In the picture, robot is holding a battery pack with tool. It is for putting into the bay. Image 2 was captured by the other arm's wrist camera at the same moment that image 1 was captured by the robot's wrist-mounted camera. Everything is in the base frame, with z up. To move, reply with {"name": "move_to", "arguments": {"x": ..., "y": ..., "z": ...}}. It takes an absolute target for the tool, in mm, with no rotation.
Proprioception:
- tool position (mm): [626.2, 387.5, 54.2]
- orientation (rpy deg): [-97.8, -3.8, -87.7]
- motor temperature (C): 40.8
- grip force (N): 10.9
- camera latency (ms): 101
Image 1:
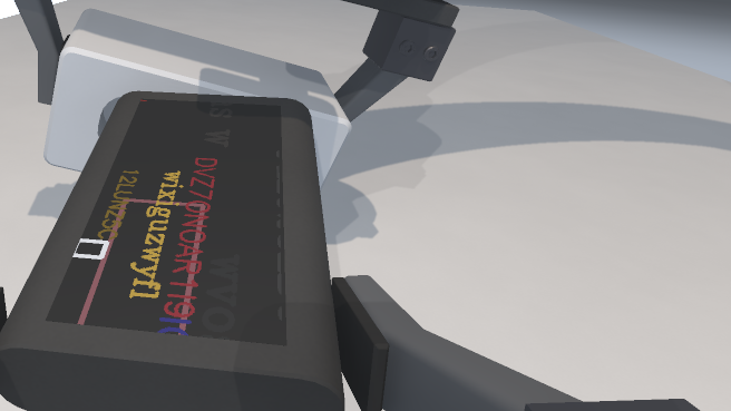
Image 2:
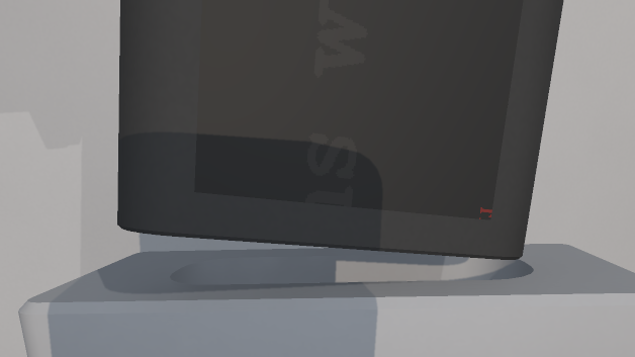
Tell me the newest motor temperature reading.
40.8 C
